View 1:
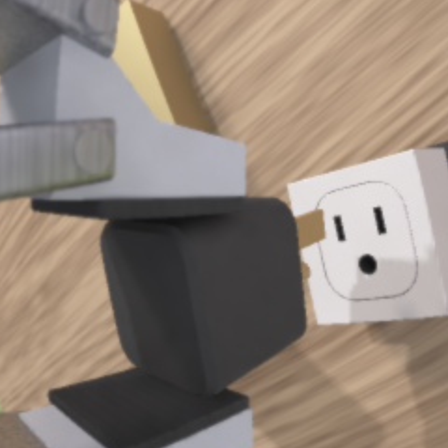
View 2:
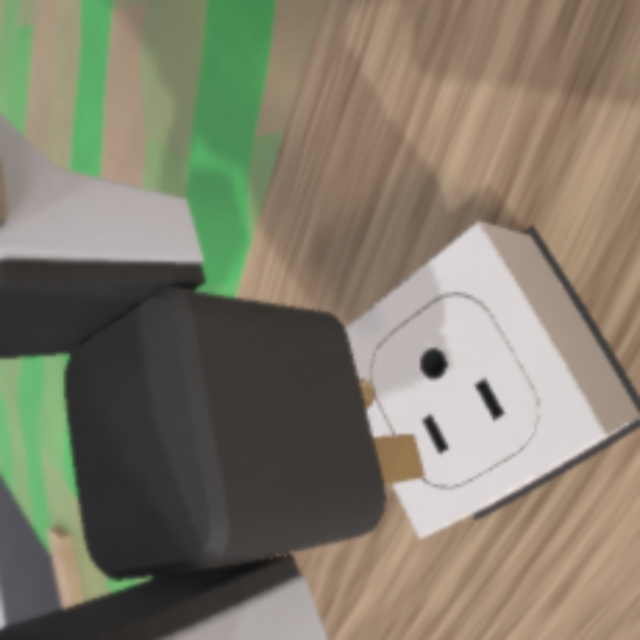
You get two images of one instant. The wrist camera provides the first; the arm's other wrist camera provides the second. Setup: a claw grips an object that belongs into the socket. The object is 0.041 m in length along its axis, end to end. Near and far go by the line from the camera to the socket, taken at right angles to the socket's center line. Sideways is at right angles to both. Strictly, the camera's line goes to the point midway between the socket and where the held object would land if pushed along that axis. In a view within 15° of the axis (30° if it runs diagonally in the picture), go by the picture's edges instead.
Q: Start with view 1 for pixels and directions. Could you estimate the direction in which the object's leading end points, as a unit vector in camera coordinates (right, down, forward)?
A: [0.58, -0.13, 0.80]

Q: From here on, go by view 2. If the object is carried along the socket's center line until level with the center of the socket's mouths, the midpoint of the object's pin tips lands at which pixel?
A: (460, 414)

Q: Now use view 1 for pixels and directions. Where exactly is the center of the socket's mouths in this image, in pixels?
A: (363, 243)

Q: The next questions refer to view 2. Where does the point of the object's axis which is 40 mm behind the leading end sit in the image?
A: (136, 442)

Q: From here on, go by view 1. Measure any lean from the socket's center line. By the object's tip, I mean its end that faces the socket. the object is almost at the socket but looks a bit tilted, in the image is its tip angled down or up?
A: its tip is angled up.

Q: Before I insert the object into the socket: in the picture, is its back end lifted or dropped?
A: Dropped

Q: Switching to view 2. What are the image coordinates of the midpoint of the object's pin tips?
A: (373, 433)

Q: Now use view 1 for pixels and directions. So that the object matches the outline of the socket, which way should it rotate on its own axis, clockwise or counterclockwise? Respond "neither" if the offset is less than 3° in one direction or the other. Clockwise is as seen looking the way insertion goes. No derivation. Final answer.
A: counterclockwise

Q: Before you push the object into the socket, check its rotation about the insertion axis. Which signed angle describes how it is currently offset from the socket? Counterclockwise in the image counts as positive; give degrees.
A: -12°

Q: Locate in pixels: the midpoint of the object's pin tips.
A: (300, 244)

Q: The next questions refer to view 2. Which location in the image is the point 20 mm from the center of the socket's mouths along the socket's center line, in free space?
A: (385, 402)

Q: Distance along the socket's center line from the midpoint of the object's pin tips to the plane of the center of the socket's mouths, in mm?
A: 26.7 mm

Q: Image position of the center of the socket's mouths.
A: (448, 392)

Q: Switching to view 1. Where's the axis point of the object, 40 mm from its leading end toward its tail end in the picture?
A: (154, 306)

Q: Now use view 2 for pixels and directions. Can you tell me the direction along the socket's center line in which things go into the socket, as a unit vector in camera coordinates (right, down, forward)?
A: [0.62, 0.09, 0.78]

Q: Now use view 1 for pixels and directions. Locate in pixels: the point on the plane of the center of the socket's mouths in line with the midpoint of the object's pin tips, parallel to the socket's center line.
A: (359, 226)

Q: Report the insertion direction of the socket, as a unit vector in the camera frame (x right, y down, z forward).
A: [0.59, -0.05, 0.81]
